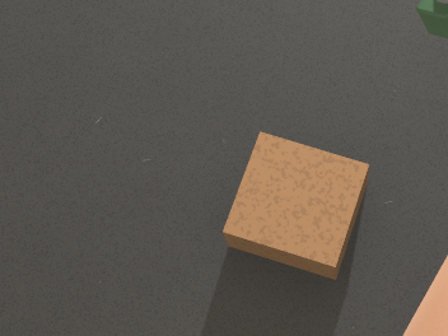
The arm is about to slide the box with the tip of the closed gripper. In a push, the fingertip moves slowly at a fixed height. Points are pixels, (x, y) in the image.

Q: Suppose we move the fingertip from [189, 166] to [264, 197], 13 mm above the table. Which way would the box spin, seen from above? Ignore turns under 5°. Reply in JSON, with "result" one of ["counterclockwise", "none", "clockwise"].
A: {"result": "none"}
